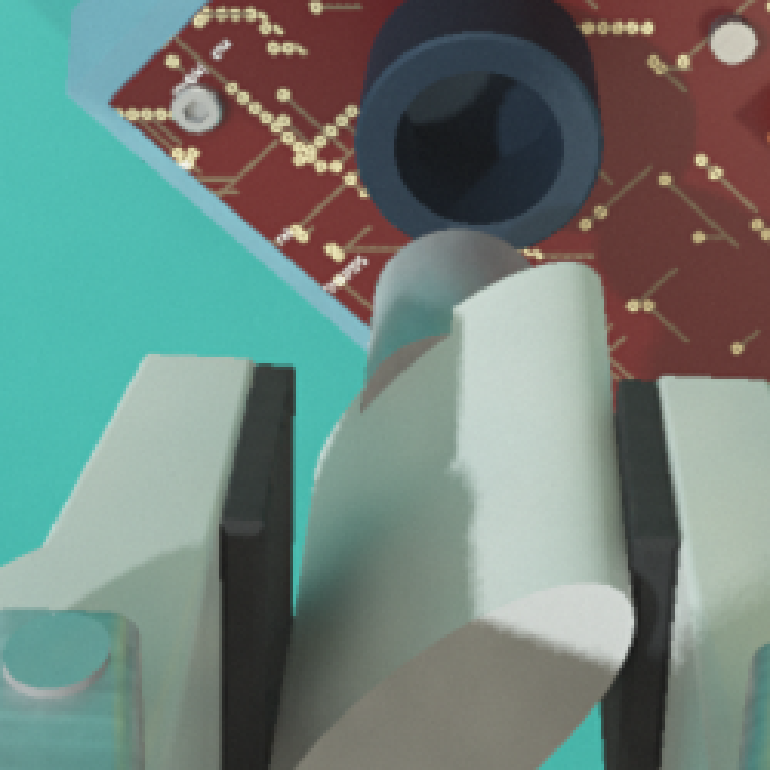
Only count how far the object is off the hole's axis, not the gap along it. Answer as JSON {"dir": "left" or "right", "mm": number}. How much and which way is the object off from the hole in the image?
{"dir": "left", "mm": 1}
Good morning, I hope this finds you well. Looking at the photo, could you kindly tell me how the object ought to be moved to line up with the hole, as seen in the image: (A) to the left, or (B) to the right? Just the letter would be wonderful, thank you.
B
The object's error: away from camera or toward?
Away from the camera.
